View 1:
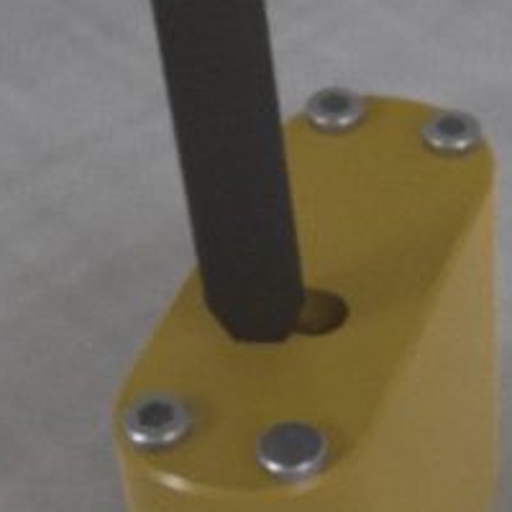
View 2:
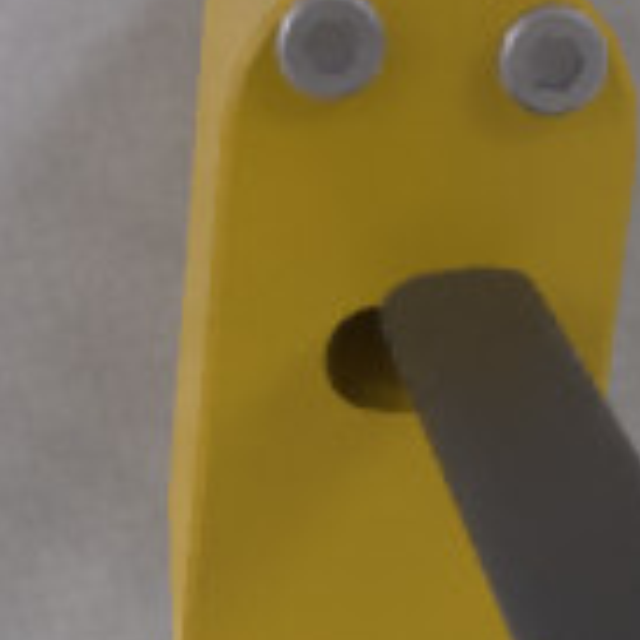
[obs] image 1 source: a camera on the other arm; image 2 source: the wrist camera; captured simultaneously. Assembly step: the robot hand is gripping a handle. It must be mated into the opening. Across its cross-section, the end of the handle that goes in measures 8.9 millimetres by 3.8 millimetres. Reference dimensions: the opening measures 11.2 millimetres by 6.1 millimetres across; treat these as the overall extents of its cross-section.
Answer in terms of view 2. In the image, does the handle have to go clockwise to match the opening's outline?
Yes.
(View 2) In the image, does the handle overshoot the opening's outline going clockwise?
No.
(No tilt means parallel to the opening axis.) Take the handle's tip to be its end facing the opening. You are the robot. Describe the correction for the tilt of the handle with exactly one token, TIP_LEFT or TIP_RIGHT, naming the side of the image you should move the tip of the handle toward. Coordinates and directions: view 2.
TIP_RIGHT
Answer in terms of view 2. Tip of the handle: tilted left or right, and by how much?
Left by 3°
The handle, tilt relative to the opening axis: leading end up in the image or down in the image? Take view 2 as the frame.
up
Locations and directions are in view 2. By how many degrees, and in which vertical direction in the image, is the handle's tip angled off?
2° up
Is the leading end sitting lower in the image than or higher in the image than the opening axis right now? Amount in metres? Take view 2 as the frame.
higher, 0.004 m
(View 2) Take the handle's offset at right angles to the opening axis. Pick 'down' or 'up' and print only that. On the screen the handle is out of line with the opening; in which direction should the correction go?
down
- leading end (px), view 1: (260, 334)
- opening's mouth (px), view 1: (288, 307)
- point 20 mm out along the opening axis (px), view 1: (270, 133)
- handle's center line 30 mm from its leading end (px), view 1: (215, 51)
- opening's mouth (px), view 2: (423, 361)
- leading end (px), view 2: (449, 289)
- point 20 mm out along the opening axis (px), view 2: (455, 458)
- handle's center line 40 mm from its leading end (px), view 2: (568, 522)
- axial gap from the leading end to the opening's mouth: 0.000 m
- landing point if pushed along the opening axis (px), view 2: (448, 288)
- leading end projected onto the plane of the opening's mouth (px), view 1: (260, 336)
